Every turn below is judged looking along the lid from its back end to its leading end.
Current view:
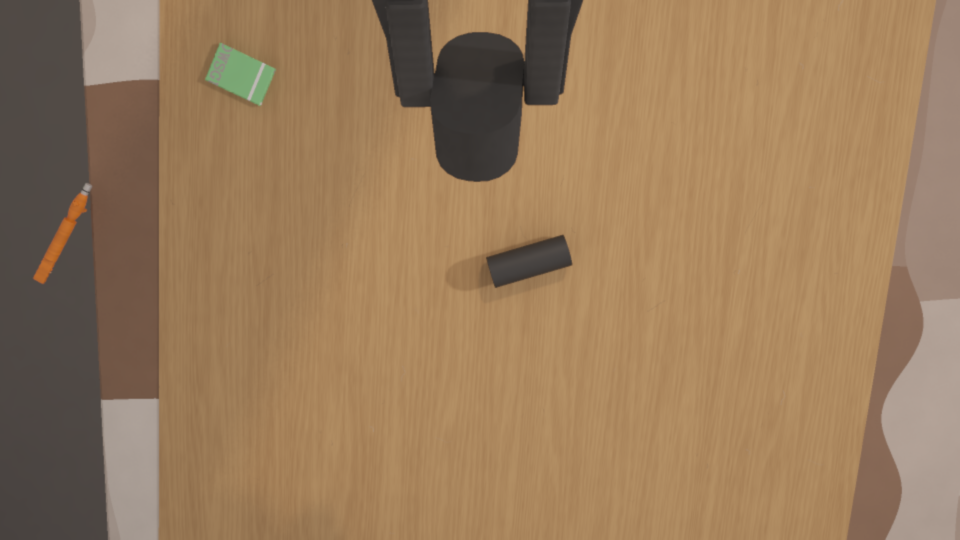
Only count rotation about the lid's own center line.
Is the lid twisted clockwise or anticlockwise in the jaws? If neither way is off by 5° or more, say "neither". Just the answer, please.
Clockwise
